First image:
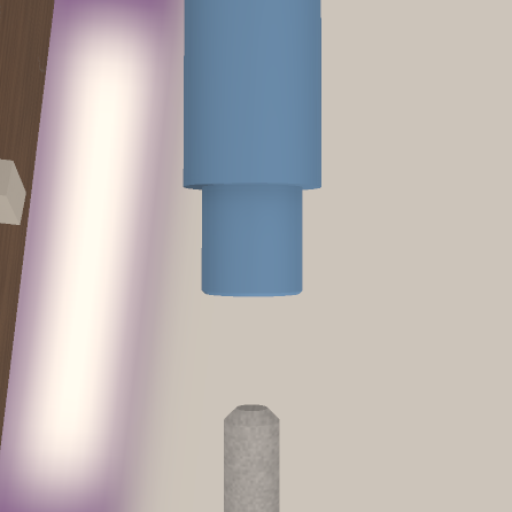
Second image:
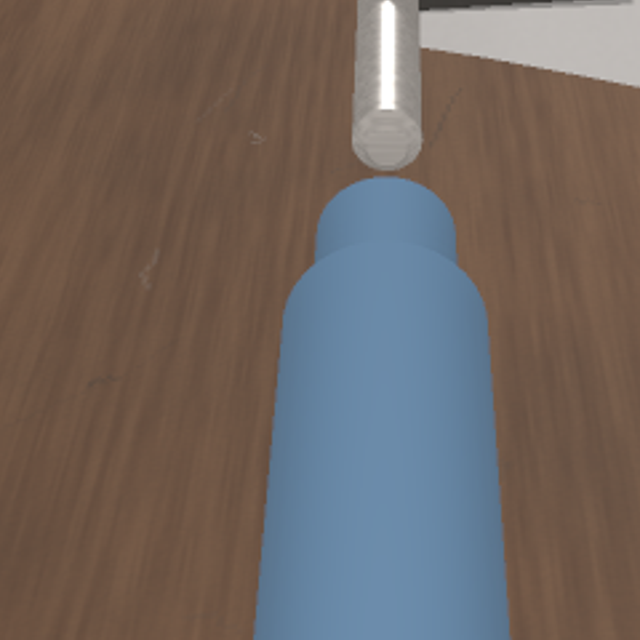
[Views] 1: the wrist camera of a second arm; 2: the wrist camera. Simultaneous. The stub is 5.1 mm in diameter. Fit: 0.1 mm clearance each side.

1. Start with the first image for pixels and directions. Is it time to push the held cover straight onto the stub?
Yes. It's lined up and straight, so guide it straight on.
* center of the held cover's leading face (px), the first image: [252, 293]
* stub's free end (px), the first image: [251, 407]
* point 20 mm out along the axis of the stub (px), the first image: [252, 190]
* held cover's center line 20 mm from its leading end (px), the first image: [252, 78]
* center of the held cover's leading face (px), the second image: [386, 234]
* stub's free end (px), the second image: [387, 148]
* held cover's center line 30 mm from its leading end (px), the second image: [382, 579]
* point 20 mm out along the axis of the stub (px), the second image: [385, 325]
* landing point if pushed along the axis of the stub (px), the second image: [387, 148]
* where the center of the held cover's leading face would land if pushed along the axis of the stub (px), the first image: [251, 407]
